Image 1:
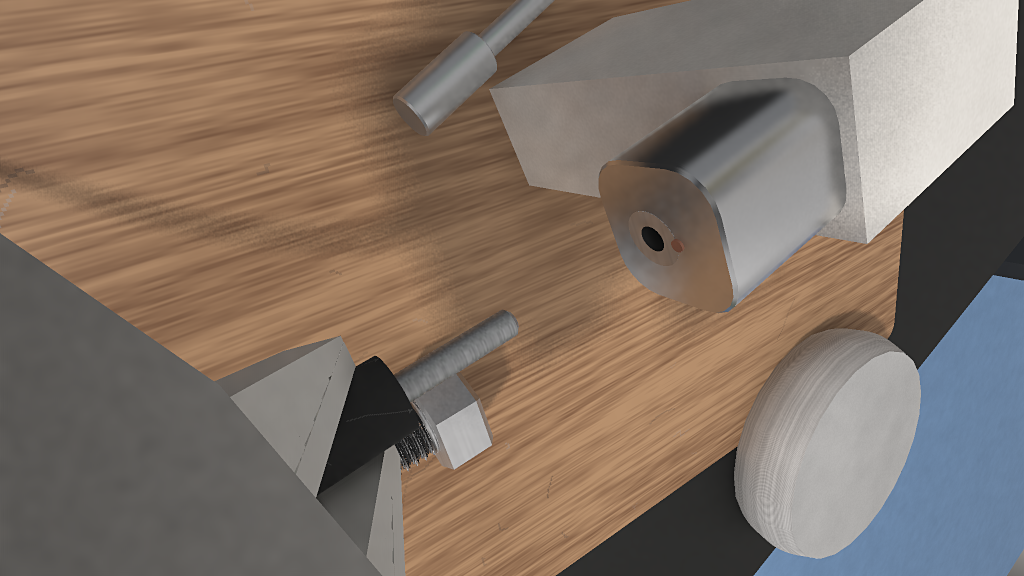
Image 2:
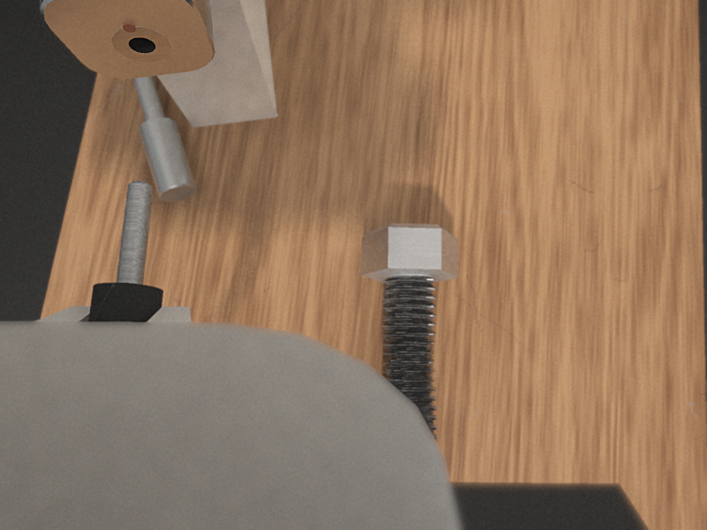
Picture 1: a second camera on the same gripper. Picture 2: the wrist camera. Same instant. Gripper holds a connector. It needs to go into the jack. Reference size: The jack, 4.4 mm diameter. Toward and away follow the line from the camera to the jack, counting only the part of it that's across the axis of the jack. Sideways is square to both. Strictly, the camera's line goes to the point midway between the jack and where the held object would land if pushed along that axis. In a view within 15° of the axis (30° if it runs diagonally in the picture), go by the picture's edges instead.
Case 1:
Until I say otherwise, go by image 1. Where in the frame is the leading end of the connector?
(512, 320)

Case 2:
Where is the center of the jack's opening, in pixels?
(652, 238)

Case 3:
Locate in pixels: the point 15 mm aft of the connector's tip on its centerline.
(416, 379)

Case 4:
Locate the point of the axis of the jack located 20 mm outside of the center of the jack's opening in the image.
(551, 317)

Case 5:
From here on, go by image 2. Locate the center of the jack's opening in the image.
(142, 45)

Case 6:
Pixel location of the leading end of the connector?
(141, 183)

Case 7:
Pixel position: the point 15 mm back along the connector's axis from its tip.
(131, 270)

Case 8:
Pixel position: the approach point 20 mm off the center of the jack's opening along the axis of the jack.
(148, 152)

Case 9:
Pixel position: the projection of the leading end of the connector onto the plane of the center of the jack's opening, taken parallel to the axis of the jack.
(134, 53)

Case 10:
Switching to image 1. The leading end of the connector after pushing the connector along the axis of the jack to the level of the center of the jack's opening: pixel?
(639, 224)

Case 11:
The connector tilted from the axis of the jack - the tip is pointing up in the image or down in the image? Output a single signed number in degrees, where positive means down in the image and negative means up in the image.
4.8

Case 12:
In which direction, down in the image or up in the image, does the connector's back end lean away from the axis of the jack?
up

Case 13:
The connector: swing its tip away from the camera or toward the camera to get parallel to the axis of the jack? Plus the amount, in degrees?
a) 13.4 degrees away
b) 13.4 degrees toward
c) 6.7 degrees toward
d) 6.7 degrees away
c

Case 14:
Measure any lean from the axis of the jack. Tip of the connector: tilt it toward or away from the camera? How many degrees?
Toward, 6.7°

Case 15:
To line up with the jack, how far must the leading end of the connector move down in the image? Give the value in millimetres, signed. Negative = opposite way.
2.9

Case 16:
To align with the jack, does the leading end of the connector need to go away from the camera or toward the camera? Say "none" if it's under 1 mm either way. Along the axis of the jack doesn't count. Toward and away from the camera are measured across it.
none

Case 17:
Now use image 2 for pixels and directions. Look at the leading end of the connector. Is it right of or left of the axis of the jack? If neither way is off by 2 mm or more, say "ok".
ok
